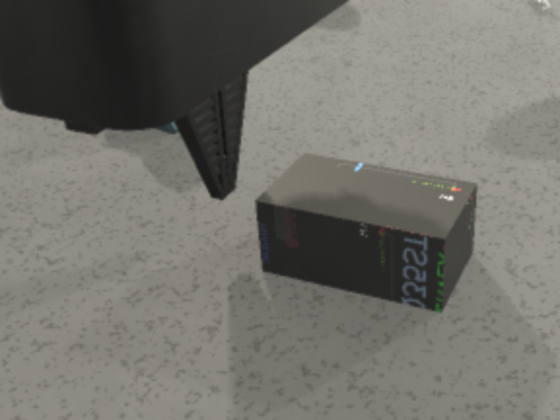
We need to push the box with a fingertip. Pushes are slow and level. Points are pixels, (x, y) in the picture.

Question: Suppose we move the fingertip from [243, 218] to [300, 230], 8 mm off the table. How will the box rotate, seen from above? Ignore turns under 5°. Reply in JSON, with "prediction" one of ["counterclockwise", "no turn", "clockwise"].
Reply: {"prediction": "no turn"}
